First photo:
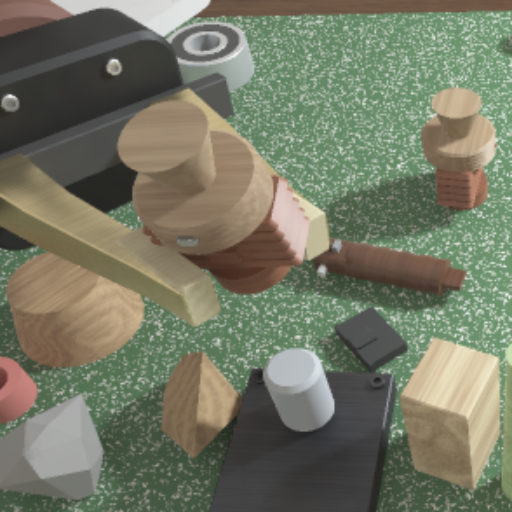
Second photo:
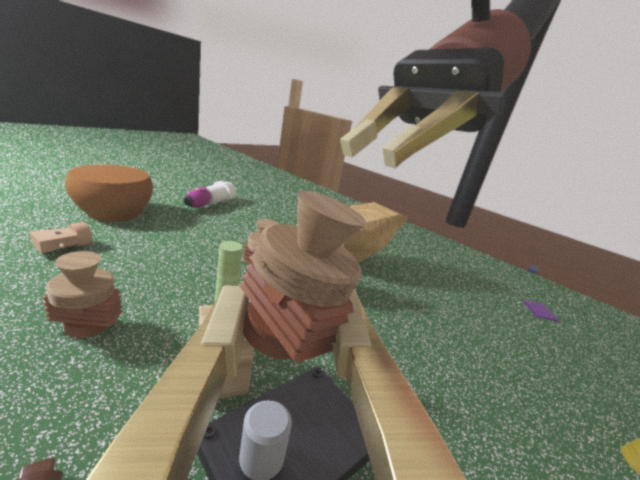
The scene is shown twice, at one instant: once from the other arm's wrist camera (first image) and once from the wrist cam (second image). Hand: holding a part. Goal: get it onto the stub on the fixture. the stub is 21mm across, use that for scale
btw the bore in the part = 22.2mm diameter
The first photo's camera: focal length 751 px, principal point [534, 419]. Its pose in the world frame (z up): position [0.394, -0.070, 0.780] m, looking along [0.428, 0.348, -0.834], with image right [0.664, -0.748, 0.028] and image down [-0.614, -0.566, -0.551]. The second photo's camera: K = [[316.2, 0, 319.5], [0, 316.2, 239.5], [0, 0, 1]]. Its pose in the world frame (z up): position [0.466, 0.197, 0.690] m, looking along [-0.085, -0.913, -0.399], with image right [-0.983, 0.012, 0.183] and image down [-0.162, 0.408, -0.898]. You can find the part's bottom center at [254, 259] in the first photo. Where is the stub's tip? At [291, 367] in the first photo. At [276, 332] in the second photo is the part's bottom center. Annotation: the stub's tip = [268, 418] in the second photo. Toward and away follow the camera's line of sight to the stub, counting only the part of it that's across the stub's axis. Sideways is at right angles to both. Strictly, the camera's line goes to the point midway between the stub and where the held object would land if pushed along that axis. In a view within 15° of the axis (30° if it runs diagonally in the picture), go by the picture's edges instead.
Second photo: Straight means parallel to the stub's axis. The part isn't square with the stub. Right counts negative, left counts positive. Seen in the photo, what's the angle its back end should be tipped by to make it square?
12°
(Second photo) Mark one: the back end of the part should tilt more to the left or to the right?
left
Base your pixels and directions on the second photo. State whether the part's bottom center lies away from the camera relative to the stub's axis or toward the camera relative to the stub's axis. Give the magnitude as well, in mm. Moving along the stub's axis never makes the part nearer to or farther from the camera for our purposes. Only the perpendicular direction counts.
2.5 mm toward
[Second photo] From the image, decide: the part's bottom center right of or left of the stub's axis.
left
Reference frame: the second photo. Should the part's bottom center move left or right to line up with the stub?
right
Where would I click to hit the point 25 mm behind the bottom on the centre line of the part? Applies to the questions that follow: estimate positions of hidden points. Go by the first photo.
[215, 206]
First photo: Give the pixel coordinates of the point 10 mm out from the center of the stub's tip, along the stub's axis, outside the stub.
[284, 350]
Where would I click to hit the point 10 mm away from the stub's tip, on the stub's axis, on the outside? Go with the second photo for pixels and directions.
[271, 402]
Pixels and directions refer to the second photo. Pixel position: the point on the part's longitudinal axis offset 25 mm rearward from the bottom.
[300, 277]
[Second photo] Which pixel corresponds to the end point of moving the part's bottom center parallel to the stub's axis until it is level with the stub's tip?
[261, 422]
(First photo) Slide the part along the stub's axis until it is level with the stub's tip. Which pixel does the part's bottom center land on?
[293, 359]
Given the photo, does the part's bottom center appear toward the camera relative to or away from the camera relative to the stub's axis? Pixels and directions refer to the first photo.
away
